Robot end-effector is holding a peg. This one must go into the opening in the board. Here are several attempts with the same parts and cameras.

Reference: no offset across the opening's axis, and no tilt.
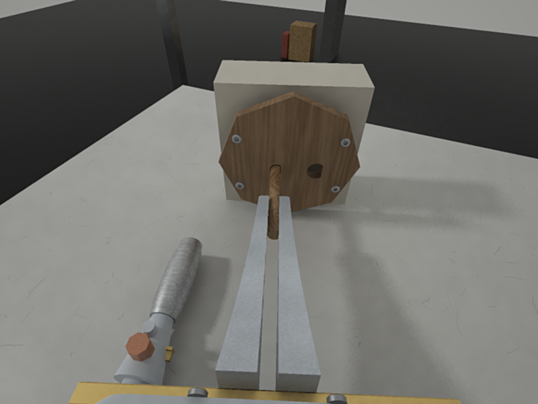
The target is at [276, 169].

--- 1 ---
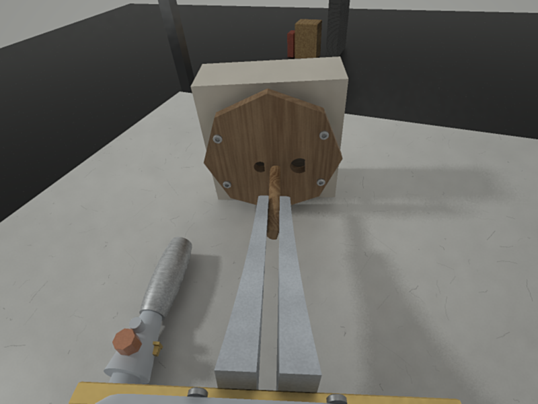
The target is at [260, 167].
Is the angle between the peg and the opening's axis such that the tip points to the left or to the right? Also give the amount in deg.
0°
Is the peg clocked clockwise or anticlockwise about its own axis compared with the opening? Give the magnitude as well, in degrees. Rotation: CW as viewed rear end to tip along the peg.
clockwise, 15°
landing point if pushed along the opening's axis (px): [276, 166]

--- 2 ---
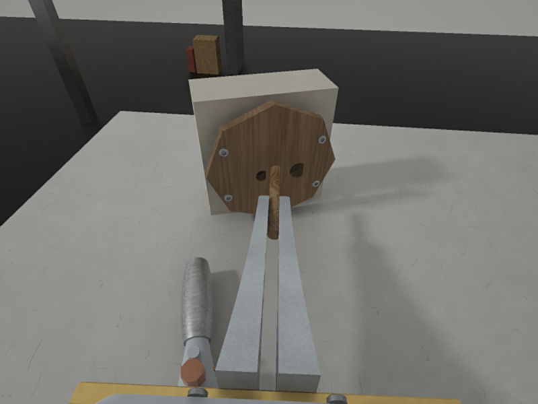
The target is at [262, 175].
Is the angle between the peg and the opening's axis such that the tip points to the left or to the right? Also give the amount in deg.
right, 17°
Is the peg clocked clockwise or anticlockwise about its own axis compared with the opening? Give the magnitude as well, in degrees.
0°
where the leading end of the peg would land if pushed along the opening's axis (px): [273, 163]

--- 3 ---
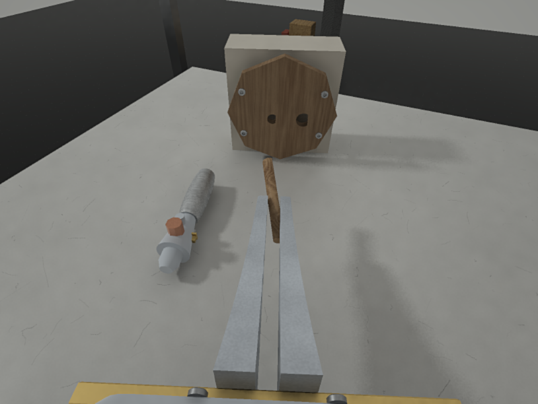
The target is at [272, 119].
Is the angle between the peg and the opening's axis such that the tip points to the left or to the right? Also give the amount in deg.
left, 9°
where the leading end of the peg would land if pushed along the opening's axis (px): [271, 105]

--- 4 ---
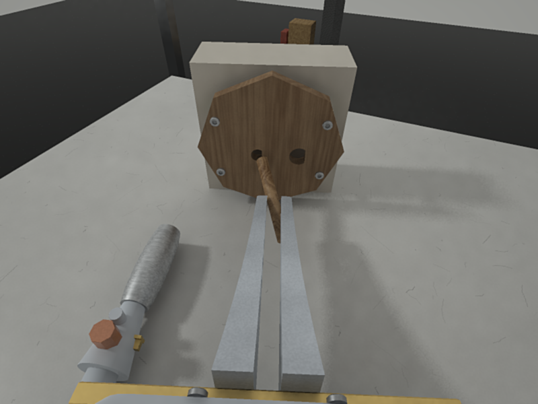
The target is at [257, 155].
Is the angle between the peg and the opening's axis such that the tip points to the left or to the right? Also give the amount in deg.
left, 17°
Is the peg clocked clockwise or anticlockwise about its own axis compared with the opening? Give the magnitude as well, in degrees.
clockwise, 11°
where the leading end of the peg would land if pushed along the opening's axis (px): [262, 157]

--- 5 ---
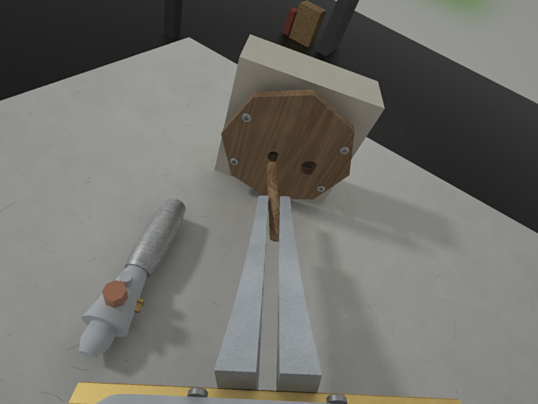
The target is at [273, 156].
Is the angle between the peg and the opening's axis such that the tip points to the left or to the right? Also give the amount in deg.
left, 9°
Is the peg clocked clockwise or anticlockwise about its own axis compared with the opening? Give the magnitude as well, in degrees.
anticlockwise, 21°
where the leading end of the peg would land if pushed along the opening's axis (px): [274, 154]

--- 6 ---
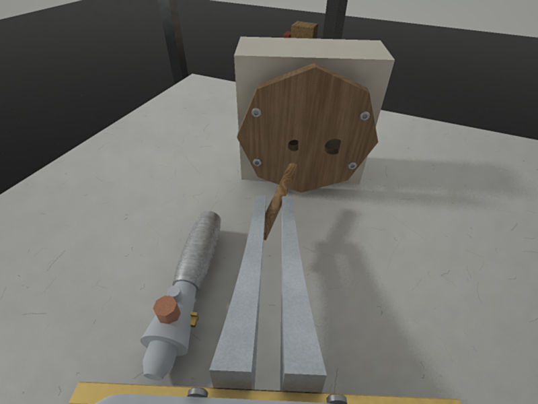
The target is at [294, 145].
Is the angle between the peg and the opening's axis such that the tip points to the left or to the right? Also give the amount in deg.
right, 19°
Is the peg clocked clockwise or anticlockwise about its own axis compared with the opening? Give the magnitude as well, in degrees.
0°
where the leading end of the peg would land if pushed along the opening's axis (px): [293, 155]

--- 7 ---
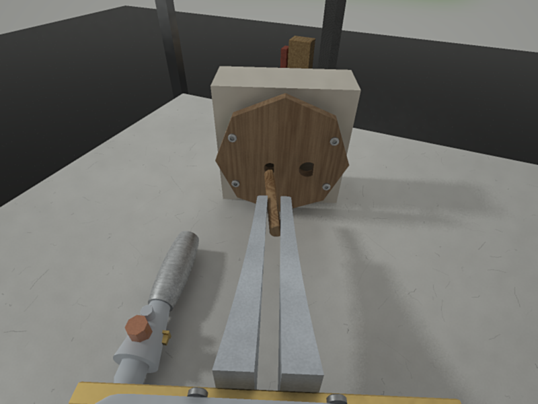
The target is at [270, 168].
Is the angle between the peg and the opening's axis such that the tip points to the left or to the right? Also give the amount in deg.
left, 5°
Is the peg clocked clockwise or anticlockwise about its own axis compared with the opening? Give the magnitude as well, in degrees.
anticlockwise, 16°
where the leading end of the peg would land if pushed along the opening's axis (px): [270, 165]
